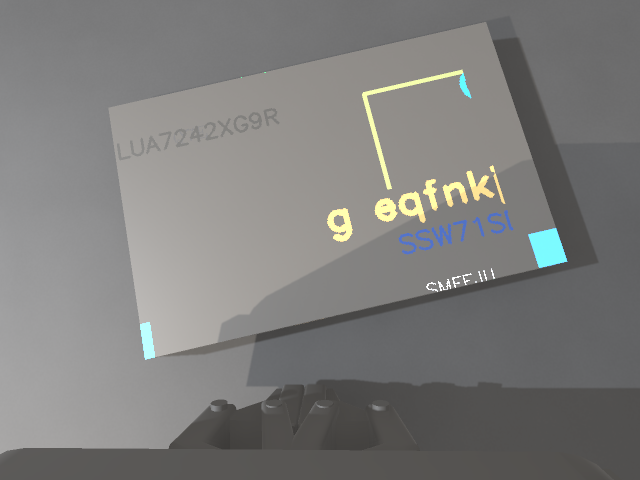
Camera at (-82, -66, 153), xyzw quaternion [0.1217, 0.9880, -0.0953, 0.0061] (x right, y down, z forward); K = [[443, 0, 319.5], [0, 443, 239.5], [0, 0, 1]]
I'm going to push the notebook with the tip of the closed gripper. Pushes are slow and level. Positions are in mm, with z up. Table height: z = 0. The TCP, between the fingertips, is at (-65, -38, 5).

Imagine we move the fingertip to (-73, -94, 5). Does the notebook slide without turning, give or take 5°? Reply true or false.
false

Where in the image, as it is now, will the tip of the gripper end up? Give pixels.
(289, 249)

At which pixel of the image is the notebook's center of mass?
(326, 185)

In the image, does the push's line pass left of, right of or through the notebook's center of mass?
Left of it

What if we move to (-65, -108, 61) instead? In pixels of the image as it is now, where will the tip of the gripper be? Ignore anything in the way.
(214, 155)
